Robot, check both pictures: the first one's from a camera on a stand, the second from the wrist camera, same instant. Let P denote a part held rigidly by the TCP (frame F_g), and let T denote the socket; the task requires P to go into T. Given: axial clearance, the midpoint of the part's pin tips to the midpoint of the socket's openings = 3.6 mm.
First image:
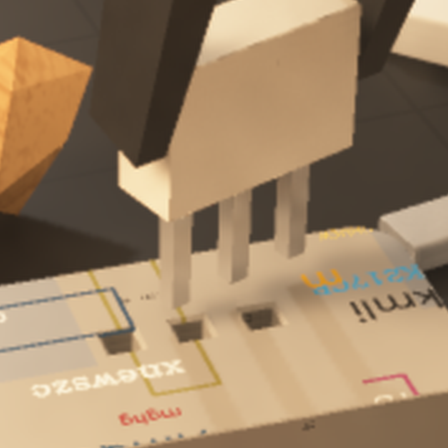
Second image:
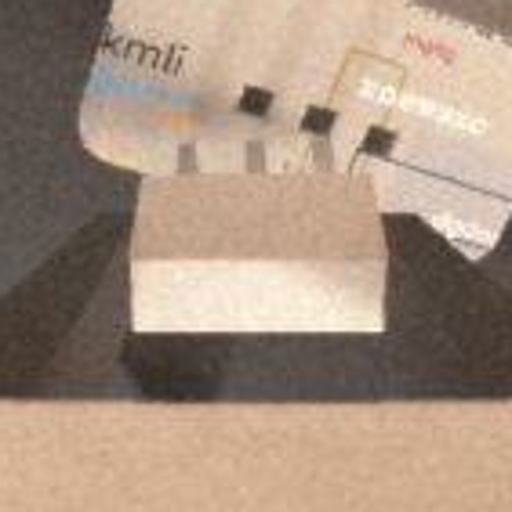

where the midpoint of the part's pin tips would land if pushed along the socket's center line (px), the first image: [231, 293]
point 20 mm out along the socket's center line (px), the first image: [195, 225]
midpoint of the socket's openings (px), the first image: [192, 328]

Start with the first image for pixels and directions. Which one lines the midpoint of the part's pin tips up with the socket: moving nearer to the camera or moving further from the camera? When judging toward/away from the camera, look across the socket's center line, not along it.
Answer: nearer

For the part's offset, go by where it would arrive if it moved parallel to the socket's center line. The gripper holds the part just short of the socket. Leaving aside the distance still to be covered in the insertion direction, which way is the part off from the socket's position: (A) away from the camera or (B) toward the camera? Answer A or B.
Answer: A

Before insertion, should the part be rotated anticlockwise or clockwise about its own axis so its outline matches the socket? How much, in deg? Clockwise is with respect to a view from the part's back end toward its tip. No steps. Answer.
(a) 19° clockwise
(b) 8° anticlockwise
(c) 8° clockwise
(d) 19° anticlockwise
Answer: a

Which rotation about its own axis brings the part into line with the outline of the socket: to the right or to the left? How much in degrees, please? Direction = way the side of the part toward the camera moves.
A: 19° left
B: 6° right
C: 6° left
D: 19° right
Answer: A

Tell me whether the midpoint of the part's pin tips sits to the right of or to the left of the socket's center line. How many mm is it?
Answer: right, 6 mm
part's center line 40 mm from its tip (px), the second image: [257, 269]
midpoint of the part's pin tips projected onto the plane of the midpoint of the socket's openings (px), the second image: [255, 141]
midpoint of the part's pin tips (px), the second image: [255, 150]
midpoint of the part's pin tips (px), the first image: [232, 275]

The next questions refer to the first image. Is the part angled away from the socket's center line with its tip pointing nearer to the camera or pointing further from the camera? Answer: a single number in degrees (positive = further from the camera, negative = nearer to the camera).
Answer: 0
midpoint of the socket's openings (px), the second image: [317, 122]
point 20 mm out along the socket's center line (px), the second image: [323, 172]

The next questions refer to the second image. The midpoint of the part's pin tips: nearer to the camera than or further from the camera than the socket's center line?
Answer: further

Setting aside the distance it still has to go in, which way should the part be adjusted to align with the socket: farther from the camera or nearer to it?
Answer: Nearer

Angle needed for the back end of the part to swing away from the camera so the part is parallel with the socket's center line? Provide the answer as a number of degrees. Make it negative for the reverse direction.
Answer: 0
